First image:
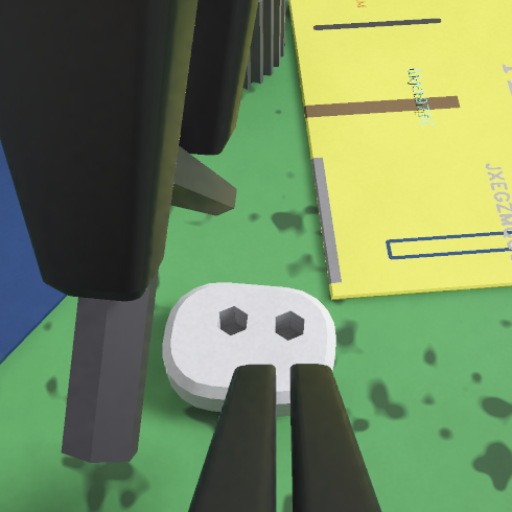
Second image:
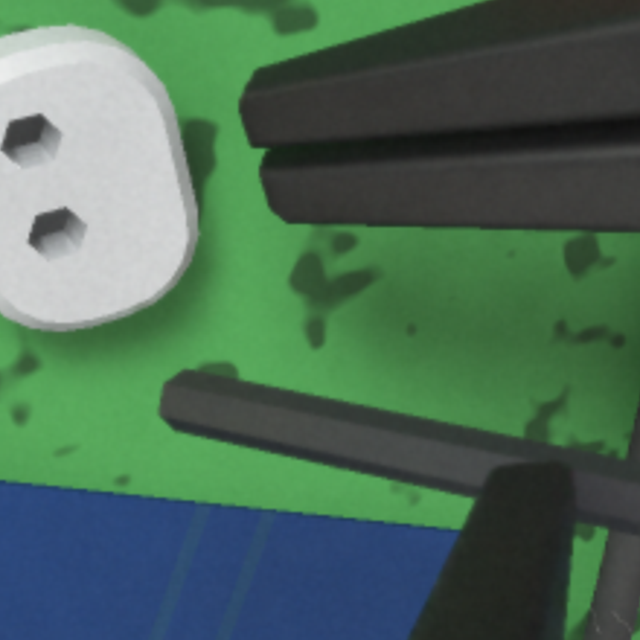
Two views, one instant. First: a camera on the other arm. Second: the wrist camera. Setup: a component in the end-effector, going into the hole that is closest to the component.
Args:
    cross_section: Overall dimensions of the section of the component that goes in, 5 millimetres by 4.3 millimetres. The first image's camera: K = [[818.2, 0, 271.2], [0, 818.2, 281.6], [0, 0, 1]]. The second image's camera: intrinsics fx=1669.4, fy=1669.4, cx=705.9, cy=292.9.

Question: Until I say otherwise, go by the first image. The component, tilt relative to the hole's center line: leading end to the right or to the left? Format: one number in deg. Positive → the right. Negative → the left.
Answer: 5
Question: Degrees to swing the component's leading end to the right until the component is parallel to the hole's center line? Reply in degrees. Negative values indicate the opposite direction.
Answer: -5
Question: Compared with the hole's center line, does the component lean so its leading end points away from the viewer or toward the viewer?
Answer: away
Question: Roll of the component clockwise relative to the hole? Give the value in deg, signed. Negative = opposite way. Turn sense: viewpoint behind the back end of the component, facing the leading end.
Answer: 2
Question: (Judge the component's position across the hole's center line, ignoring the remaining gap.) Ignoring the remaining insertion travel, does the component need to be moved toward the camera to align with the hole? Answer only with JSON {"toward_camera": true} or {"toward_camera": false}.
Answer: {"toward_camera": false}
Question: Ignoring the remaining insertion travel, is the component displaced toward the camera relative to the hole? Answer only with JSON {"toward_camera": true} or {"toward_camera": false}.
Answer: {"toward_camera": true}
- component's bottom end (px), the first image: [219, 196]
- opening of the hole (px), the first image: [232, 320]
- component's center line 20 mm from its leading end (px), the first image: [200, 187]
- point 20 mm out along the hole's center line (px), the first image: [227, 257]
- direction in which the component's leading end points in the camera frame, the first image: [0.04, -0.06, 1.00]
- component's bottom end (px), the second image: [176, 399]
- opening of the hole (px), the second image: [57, 234]
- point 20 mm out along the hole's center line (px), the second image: [113, 318]
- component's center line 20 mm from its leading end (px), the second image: [389, 445]
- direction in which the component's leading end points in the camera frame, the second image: [-0.91, -0.14, 0.39]
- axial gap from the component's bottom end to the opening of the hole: 3.58 cm
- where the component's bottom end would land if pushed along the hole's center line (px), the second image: [66, 234]
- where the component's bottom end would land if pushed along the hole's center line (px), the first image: [230, 324]
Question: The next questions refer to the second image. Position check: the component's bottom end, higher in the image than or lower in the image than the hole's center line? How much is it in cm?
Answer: 0.03 cm lower
